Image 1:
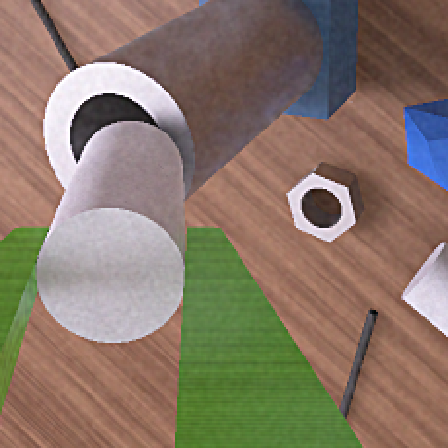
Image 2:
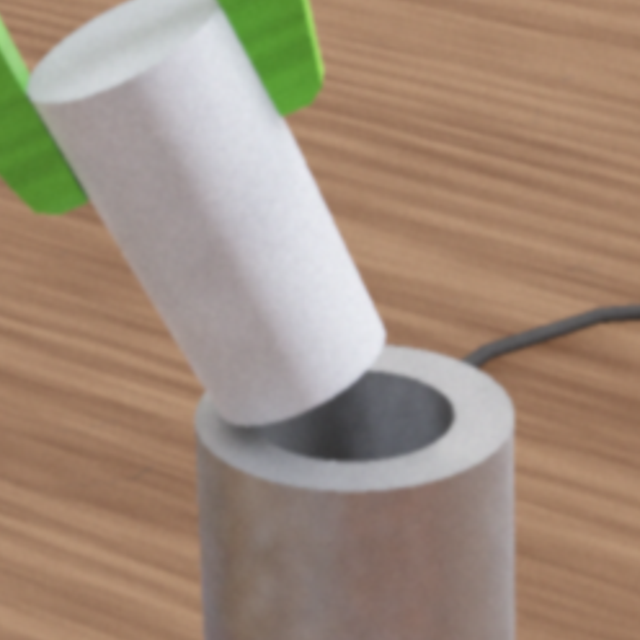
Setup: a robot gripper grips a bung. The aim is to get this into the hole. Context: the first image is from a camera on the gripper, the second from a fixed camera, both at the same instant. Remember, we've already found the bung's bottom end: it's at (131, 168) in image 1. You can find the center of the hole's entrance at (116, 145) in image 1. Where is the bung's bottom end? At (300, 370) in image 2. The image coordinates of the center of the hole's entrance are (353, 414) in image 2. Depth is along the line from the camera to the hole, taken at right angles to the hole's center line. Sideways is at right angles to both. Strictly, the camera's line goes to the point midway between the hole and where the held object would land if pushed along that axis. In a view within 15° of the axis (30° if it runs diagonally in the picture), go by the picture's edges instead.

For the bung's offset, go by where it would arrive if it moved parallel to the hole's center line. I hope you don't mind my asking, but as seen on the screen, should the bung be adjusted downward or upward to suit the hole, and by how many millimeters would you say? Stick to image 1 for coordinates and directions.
Upward, 5.4 mm
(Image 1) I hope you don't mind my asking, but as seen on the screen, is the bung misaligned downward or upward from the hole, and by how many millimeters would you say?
Downward, 5.4 mm
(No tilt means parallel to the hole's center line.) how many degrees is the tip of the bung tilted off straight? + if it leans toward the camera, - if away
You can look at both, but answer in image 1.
-20°
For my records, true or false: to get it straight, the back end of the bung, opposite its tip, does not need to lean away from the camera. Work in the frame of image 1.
False
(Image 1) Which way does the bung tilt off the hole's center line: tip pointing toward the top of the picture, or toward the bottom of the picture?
Up
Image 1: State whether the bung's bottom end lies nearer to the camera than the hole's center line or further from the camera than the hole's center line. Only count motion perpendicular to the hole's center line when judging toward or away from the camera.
Nearer
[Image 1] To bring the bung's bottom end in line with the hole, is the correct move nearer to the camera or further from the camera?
Further
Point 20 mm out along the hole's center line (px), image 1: (62, 183)
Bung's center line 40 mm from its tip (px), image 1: (112, 267)
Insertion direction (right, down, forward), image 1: [0.41, -0.27, 0.87]
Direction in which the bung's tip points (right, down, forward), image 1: [0.00, -0.29, 0.96]
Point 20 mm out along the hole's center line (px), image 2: (350, 248)
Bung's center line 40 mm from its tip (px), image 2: (136, 66)
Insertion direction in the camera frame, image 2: [0.06, 0.92, 0.39]
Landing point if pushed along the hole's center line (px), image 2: (301, 405)
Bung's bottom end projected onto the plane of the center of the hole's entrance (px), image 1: (142, 161)
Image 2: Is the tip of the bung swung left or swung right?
It's swung right.
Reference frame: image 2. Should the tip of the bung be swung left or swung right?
It should be swung left.
